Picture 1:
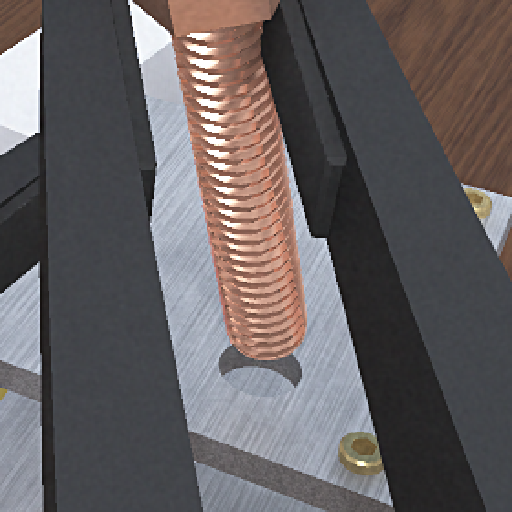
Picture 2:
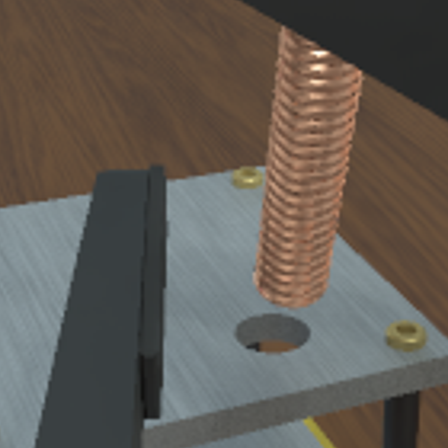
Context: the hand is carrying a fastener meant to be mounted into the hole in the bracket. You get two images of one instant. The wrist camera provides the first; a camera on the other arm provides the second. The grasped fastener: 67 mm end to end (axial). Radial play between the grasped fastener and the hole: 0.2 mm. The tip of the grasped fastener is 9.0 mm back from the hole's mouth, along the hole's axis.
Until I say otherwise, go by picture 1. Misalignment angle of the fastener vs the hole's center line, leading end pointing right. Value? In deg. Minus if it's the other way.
9

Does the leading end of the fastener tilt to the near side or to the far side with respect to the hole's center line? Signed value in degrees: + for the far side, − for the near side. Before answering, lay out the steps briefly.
If it were straight, the fastener would be seen about 51° from end-on
It's seen about 34° from end-on
Its top leans 51 - 34 = 17° to the near side, so its leading end points to the far side
Answer: 17

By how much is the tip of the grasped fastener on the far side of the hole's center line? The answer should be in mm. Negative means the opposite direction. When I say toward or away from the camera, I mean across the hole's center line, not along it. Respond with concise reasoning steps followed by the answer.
Picture 1: leading end at (267, 327), hole at (260, 367)
Picture 2: leading end at (290, 282), hole at (272, 332)
Let g be the gap along the axis, d the offset away from picture 1's camera, and s the offset to the right in picture 1
s ≈ 0.3 mm
In picture 1 it looks 4.8 mm out along the axis: 0.76 g + 0.65 d = 4.8
In picture 2 it looks 2.3 mm across the axis (right is positive): -0.64 d + 0.77 s = 2.3
Solving: g = 9.1 mm, d = -3.2 mm
Answer: -3.2
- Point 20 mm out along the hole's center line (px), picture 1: (273, 237)
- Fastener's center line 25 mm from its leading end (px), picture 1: (246, 197)
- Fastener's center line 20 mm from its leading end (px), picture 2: (305, 171)
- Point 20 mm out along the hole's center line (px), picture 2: (274, 199)
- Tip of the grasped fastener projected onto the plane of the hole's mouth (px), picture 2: (289, 341)
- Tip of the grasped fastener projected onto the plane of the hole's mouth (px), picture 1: (261, 385)
